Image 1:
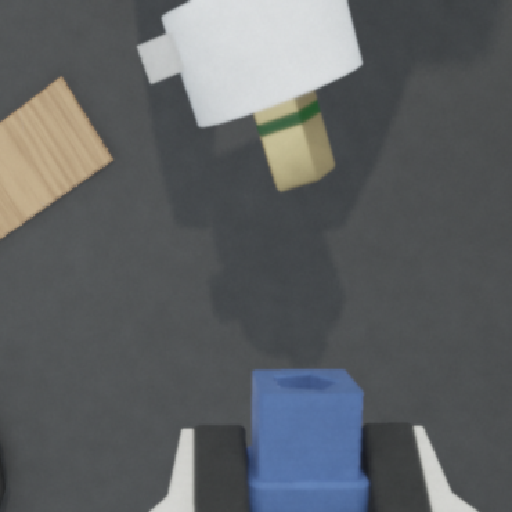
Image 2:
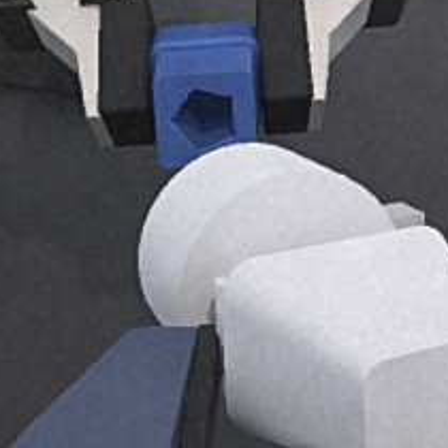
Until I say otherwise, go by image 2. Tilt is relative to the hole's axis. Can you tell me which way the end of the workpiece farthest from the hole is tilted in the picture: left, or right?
Right
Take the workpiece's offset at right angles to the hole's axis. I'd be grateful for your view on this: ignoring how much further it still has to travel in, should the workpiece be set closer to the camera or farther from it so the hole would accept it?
closer
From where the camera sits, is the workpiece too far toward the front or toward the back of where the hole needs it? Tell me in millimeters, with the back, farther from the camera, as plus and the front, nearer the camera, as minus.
+1.1 mm
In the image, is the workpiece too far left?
No
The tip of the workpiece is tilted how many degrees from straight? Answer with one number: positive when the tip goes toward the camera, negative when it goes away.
-12°
